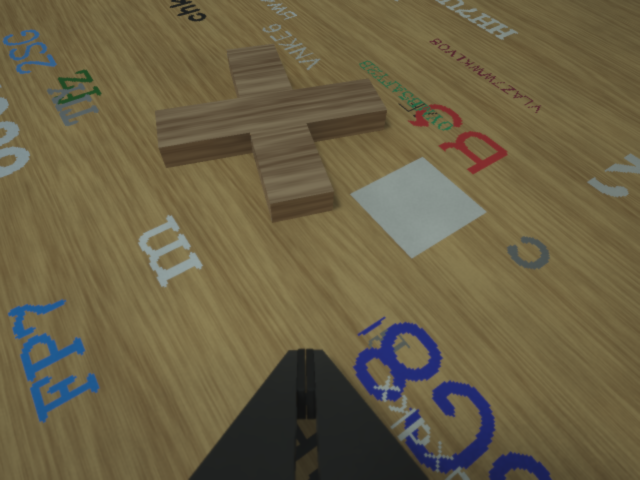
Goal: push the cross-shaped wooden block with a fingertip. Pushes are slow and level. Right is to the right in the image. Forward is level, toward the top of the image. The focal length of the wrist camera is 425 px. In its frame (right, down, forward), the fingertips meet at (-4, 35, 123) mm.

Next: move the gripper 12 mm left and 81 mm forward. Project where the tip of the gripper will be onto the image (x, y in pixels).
(278, 164)

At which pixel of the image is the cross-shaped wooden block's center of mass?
(273, 120)

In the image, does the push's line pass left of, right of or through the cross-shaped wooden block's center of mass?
Through it

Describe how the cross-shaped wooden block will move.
It slides along with almost no turn.

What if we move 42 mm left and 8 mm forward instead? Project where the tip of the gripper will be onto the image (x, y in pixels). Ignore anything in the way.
(166, 334)
